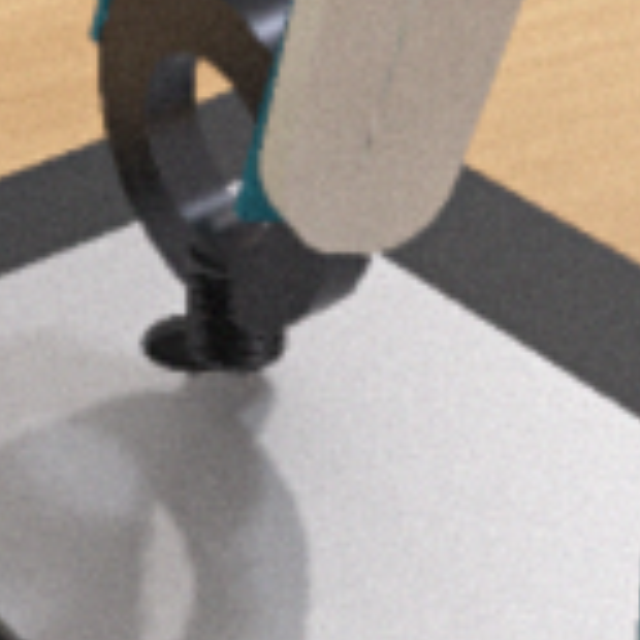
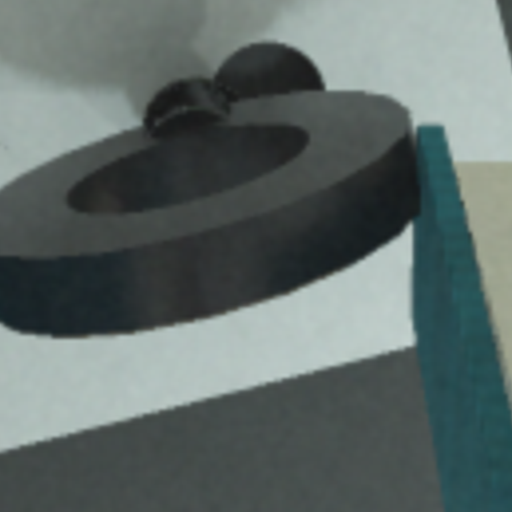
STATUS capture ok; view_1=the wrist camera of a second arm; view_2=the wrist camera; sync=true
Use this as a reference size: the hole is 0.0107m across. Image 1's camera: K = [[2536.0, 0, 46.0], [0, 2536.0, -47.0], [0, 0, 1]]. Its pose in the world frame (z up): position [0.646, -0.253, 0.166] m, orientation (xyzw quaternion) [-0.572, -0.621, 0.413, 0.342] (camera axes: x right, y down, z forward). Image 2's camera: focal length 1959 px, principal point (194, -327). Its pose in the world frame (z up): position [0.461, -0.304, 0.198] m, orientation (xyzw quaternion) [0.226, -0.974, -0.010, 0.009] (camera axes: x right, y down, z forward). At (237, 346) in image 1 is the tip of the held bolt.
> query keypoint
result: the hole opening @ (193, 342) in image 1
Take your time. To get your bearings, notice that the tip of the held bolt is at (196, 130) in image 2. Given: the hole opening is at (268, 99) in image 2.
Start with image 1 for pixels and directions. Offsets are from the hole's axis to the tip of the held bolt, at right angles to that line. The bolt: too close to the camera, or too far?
Too close

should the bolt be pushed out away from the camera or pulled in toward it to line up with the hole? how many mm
pushed out away from the camera, 5 mm

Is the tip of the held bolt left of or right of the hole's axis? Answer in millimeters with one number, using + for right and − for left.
4

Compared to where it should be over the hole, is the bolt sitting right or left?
right
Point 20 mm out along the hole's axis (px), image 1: (188, 168)
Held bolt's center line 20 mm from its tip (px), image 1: (232, 169)
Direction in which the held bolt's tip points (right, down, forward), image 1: [0.05, 0.90, 0.44]
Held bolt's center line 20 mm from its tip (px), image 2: (197, 193)
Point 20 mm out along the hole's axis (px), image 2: (280, 160)
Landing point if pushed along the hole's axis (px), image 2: (196, 121)
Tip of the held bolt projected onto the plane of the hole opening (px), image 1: (237, 372)

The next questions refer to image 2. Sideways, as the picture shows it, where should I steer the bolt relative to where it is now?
Further right
